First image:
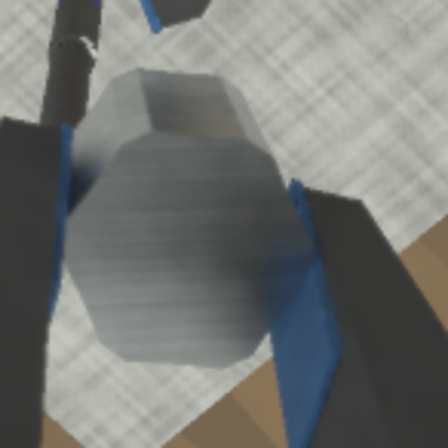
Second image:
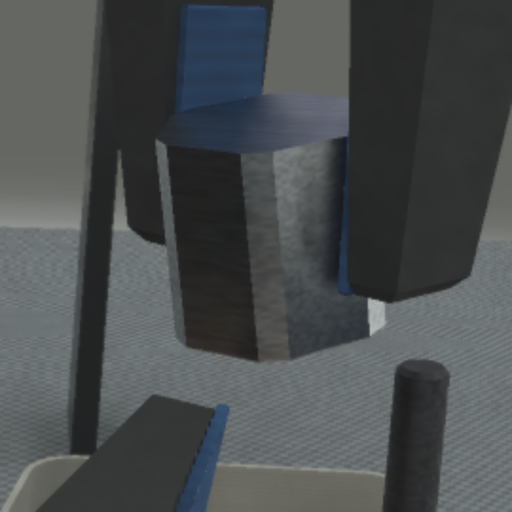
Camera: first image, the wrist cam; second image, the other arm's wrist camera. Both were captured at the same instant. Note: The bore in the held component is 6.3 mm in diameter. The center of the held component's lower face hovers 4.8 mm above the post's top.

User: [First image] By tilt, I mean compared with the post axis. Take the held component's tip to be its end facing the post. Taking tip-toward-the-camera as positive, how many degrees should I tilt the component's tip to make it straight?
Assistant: 11 degrees

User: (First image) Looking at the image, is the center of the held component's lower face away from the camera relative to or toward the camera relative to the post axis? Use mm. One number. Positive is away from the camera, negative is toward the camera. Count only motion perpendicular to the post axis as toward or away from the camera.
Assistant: -8.7

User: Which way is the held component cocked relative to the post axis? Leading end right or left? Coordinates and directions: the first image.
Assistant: left

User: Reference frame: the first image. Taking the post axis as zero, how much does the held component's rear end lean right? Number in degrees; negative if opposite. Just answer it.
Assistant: +4

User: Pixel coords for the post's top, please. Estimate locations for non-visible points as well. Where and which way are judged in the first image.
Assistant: (49, 207)

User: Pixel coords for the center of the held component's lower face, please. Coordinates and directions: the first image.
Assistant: (166, 168)

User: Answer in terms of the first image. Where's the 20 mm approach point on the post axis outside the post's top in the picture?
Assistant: (33, 320)

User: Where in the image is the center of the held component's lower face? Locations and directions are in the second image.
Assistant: (285, 316)

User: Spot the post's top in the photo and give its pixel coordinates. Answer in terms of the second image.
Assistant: (423, 365)

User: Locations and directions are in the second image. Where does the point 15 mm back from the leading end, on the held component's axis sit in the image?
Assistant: (273, 181)

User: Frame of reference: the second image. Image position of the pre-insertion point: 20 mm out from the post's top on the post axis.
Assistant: (440, 184)

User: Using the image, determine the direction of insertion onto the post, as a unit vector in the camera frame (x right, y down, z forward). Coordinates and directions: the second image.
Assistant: [-0.10, 0.99, 0.08]

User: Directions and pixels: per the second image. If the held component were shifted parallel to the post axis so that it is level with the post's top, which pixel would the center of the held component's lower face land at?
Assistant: (281, 360)

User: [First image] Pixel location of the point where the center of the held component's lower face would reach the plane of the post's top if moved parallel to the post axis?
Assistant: (166, 146)

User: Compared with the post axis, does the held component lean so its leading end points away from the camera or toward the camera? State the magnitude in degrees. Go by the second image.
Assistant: away, 8°

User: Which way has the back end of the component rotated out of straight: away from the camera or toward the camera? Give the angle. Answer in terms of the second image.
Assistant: Toward the camera, 8°
